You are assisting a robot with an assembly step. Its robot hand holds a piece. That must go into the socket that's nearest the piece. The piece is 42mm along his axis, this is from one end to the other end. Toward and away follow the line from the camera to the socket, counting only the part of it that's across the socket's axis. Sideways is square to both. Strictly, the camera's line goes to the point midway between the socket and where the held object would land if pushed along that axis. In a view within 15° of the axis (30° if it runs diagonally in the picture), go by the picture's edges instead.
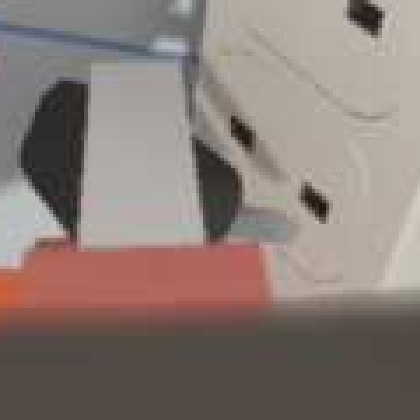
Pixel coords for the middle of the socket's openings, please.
(276, 166)
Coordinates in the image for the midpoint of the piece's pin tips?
(255, 200)
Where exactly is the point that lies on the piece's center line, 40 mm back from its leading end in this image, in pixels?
(76, 166)
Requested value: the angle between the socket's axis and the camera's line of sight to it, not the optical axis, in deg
55°
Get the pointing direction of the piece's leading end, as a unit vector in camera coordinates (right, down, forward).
[0.83, 0.26, 0.49]
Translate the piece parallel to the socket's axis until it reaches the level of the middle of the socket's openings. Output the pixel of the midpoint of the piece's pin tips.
(270, 194)
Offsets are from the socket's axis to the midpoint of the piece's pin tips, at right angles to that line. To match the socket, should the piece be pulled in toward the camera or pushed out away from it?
Pulled in
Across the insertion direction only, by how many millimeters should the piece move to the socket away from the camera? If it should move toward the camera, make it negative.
-6 mm
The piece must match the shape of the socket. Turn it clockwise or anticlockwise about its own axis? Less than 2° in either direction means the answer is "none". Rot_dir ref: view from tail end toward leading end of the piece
Clockwise
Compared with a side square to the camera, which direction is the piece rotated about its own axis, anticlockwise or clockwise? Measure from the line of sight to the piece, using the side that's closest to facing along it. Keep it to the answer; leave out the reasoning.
Clockwise
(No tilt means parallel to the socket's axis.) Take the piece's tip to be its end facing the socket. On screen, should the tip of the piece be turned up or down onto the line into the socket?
up
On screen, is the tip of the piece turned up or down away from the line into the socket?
down
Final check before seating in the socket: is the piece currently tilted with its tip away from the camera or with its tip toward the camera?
It is tilted with its tip 14° away from the camera.
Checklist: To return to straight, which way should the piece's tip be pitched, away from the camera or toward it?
The tip should be pitched 14° toward the camera.
